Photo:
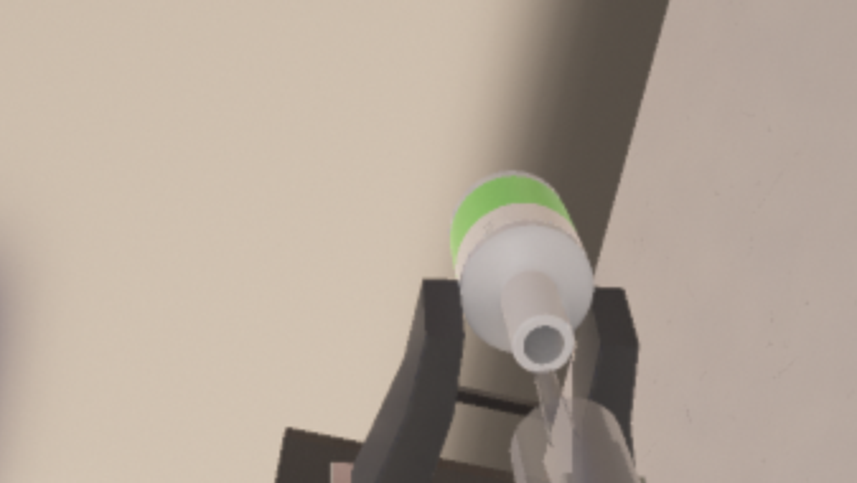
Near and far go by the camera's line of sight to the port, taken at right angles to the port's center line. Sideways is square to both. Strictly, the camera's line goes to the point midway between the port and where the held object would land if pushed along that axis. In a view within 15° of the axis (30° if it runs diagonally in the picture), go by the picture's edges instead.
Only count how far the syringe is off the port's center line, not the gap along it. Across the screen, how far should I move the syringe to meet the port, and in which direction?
1.1 mm to the right
